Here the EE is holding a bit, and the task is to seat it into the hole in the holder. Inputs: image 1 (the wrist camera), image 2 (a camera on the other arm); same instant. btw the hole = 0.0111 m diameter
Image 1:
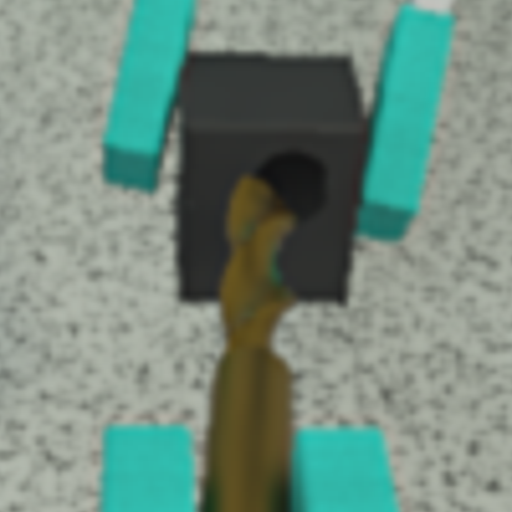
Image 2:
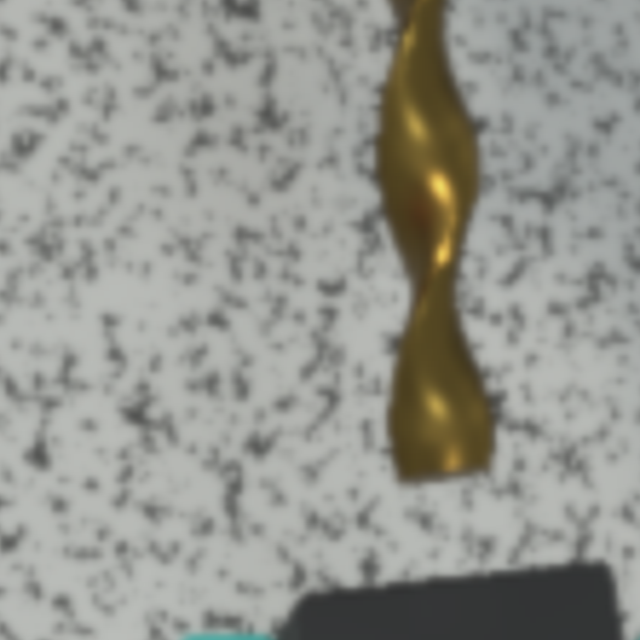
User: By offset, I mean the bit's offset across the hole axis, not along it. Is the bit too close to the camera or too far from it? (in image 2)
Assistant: Too close

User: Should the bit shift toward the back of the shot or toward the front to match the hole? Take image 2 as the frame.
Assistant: Toward the back

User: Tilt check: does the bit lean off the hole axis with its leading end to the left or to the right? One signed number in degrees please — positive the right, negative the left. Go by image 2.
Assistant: -5.9

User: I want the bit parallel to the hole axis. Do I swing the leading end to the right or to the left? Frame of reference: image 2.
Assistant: Right

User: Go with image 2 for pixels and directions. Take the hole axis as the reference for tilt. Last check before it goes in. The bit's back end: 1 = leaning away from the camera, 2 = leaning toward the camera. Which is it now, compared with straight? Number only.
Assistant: 2

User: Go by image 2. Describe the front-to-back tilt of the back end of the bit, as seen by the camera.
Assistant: Leaning toward the camera
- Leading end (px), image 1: (263, 202)
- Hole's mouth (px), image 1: (290, 188)
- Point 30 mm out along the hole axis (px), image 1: (308, 306)
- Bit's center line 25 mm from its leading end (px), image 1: (258, 289)
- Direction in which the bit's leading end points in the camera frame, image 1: [0.08, -0.58, 0.81]
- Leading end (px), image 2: (443, 476)
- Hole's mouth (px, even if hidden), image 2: (401, 602)
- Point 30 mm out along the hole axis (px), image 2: (349, 252)
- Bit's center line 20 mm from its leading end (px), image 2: (432, 233)
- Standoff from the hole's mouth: 9 mm
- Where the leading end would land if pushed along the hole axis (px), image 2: (460, 589)
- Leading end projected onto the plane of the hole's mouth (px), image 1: (259, 169)

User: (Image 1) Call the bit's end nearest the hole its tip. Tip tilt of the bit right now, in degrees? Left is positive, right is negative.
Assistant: -4.1°

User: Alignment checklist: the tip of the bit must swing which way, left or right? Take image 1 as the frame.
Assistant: left

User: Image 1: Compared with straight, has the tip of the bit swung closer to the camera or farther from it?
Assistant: farther

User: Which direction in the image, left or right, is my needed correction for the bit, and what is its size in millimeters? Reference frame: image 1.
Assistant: Right, 4 mm

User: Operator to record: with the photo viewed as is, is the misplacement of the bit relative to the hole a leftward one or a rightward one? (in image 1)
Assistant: Leftward
